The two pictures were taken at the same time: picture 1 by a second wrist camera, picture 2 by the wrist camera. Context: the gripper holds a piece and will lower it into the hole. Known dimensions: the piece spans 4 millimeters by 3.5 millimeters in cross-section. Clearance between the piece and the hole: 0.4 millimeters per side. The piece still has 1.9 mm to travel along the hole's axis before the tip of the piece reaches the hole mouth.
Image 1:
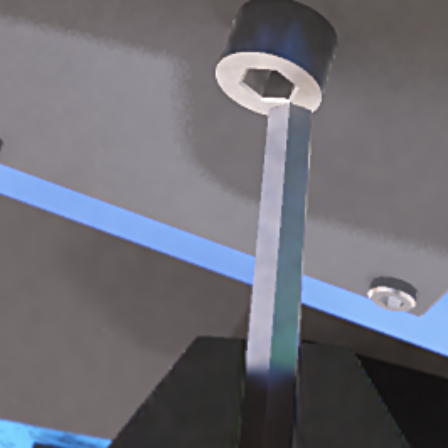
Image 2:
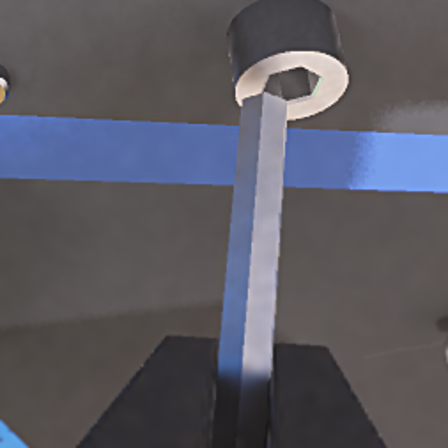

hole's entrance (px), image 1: [268, 85]
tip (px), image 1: [290, 114]
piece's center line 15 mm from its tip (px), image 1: [278, 282]
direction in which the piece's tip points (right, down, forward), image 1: [0.04, -0.75, 0.66]
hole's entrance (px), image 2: [291, 86]
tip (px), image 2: [264, 104]
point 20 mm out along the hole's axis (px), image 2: [333, 316]
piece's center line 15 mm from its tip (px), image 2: [251, 280]
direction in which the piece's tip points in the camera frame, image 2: [0.04, -0.75, 0.66]
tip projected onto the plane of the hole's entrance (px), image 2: [261, 85]
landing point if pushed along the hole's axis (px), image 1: [296, 95]
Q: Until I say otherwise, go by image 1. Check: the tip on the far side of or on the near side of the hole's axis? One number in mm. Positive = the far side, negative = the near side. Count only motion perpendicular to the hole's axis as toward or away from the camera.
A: 0
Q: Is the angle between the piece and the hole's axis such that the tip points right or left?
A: left
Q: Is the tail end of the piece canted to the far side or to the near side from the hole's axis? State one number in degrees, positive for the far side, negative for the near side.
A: -3.5
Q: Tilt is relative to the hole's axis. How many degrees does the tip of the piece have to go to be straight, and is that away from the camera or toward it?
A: 3.5°, toward the camera
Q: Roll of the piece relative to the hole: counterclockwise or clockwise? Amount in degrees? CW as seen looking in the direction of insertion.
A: 18.3 degrees counterclockwise
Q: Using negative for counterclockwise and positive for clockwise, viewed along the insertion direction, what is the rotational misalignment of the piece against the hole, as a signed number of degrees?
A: -18.3°
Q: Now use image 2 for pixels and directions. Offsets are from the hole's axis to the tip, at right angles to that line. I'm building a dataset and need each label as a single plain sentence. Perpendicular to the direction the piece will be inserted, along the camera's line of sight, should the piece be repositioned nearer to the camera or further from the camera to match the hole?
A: It should be repositioned further from the camera.
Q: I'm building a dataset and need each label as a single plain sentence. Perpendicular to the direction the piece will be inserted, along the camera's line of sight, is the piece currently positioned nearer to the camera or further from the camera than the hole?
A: It is positioned nearer to the camera.
